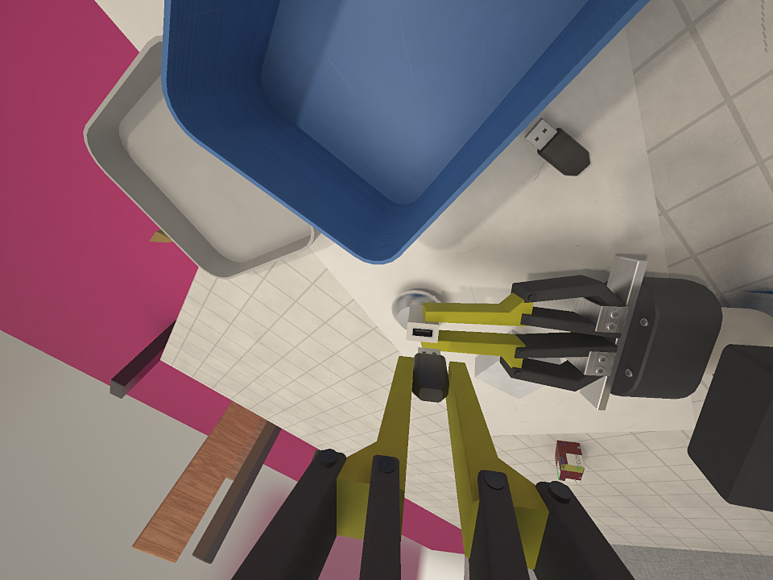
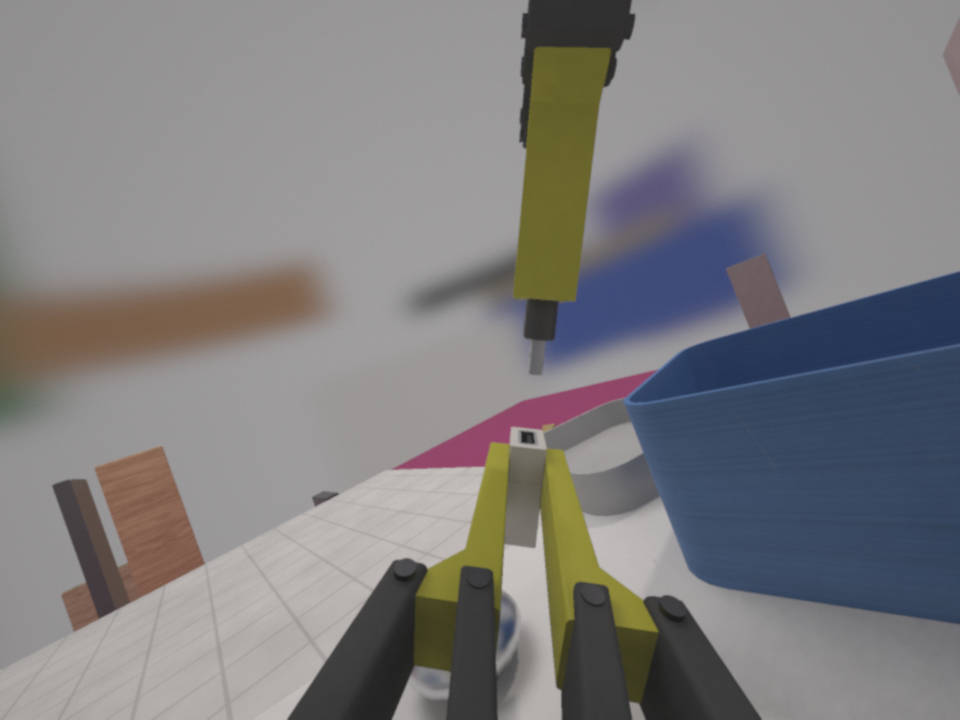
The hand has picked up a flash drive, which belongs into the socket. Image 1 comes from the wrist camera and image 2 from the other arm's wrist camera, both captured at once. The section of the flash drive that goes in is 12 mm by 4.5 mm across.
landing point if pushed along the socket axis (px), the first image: [428, 333]
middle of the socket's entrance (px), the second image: [527, 437]
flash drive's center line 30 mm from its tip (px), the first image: [430, 382]
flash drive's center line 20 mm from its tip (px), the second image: [540, 314]
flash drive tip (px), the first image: [428, 351]
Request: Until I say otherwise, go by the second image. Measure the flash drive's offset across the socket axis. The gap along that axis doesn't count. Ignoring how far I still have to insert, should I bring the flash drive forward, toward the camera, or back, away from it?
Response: I should bring it back.
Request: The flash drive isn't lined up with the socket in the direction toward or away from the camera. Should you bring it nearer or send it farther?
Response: Farther
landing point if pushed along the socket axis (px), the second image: [527, 440]
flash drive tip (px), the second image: [534, 372]
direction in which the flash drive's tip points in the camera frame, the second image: [-0.08, 0.98, 0.16]
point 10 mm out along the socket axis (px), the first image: [422, 339]
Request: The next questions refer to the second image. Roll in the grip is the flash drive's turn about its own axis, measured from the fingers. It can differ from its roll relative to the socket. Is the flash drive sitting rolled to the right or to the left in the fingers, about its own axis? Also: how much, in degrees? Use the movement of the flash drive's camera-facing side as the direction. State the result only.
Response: 0.0°
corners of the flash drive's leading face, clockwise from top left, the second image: [527, 368], [539, 369], [542, 376], [528, 374]
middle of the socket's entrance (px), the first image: [422, 332]
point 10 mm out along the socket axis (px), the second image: [530, 411]
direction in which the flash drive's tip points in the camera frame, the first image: [0.12, -0.25, 0.96]
